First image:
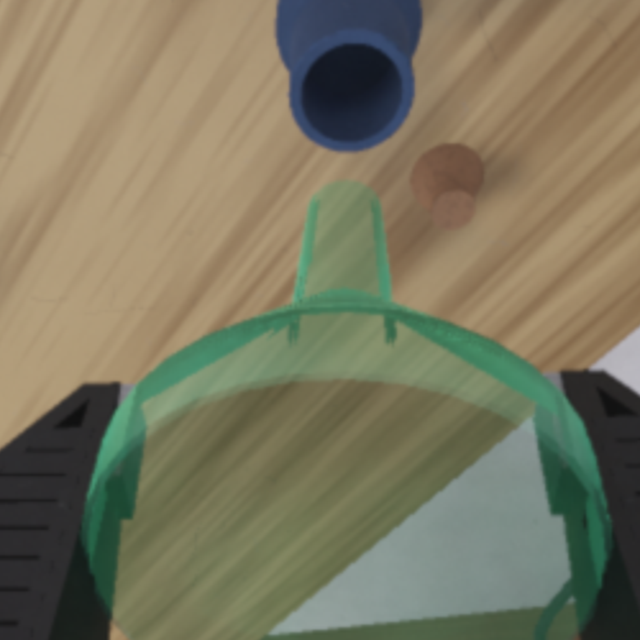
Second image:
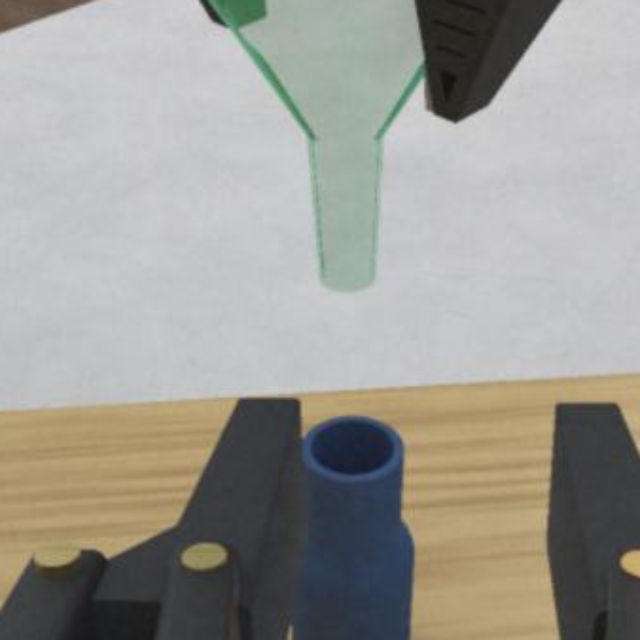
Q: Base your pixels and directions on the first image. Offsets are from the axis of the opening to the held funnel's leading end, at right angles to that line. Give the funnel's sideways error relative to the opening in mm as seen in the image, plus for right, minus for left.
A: -2 mm
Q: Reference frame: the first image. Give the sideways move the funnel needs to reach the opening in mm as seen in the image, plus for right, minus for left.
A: +2 mm
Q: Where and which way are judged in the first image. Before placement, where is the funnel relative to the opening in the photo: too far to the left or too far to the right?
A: It's too far to the left.
